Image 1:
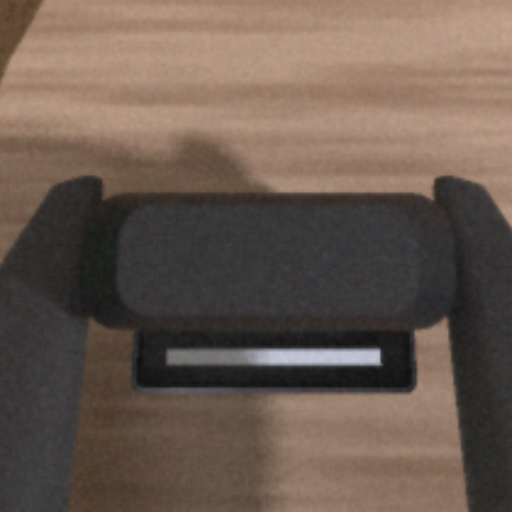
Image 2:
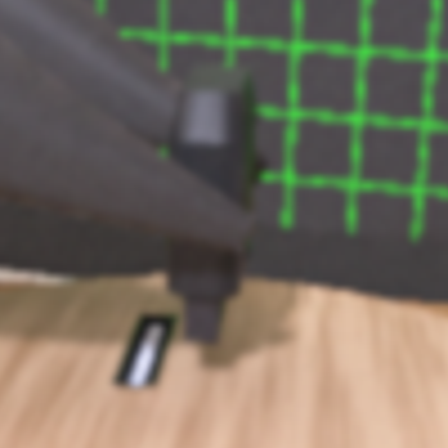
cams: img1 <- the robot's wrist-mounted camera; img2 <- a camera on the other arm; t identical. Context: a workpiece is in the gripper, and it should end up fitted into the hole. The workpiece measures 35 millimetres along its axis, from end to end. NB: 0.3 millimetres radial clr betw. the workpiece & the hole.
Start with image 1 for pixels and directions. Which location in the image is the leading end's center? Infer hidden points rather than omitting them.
(268, 262)
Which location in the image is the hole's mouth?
(274, 357)
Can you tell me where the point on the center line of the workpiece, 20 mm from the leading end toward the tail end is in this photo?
(268, 260)
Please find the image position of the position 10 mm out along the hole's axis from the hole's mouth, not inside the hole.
(274, 363)
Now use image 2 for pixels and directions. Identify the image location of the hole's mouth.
(147, 347)
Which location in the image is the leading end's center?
(209, 309)
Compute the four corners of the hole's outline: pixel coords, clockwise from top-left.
(142, 313), (176, 315), (153, 387), (114, 384)
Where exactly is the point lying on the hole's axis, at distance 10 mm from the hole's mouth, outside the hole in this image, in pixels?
(148, 285)
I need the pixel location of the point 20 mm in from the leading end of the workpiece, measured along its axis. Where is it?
(213, 181)
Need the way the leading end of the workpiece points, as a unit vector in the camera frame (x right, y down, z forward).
[-0.05, 0.94, 0.33]
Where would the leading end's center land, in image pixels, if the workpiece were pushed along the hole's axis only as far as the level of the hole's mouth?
(208, 349)
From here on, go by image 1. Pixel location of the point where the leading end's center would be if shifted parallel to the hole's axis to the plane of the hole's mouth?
(268, 262)
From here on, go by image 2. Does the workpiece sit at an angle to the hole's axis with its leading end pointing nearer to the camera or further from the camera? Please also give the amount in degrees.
0°
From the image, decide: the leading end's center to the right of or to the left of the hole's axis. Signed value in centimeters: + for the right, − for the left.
0.93
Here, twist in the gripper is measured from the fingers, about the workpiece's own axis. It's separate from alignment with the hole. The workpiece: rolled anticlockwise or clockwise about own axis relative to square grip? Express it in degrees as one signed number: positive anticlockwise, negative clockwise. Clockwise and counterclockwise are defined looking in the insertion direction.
0
